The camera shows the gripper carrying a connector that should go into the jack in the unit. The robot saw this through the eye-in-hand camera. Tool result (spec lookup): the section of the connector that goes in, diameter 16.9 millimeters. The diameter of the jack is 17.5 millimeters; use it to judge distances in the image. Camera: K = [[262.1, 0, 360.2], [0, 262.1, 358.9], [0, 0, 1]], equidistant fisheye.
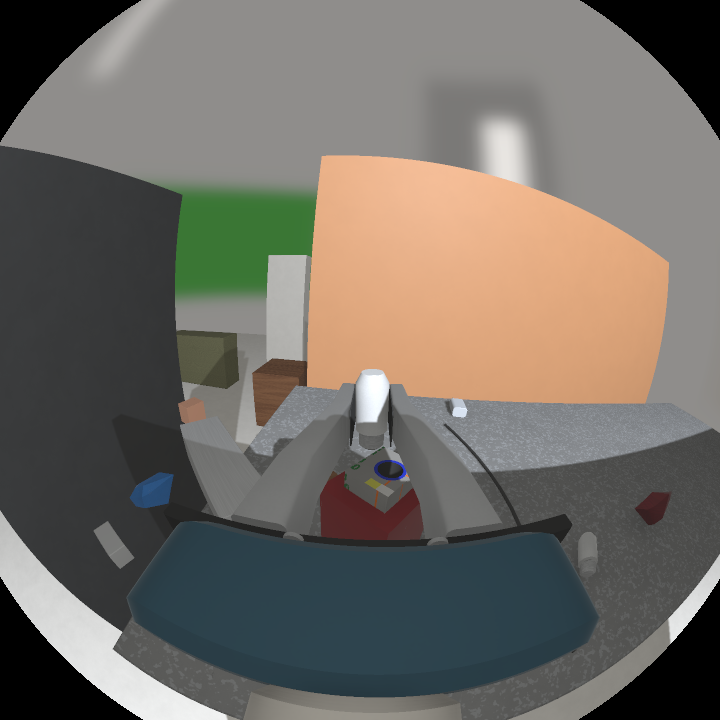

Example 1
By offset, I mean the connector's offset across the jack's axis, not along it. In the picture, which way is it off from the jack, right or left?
left
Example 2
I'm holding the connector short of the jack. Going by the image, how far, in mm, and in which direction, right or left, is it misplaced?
15.2 mm, left
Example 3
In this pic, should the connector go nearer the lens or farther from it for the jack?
Nearer
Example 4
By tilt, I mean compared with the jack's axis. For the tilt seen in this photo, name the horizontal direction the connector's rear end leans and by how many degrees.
Left, 4°
